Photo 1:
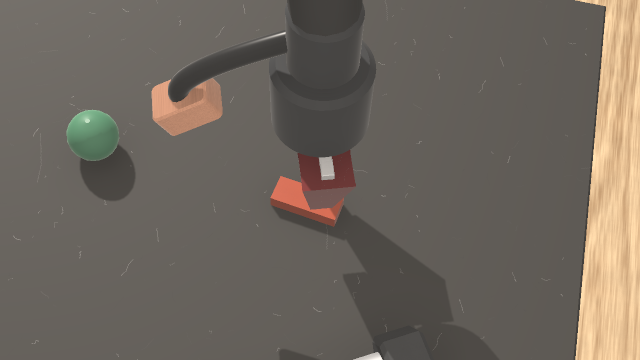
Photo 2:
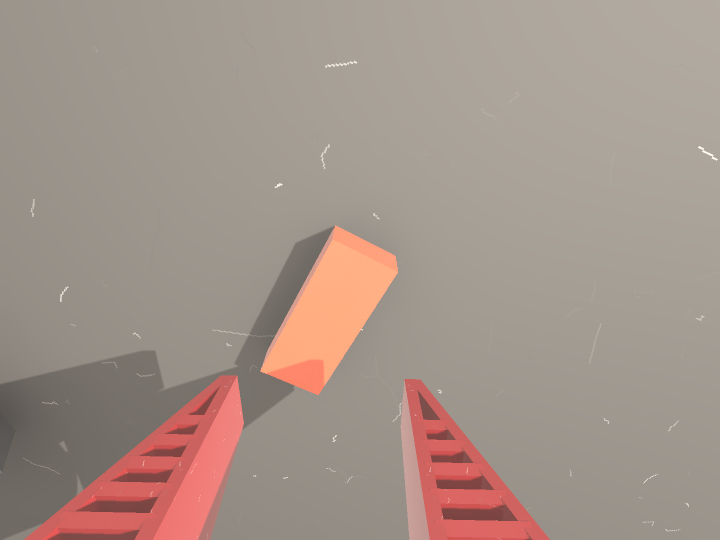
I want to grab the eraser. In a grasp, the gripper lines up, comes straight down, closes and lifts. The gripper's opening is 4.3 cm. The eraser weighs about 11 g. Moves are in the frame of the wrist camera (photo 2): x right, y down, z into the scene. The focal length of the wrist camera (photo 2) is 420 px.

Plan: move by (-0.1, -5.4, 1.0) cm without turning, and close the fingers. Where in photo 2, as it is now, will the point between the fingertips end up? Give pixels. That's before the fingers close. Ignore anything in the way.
(322, 205)

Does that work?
No
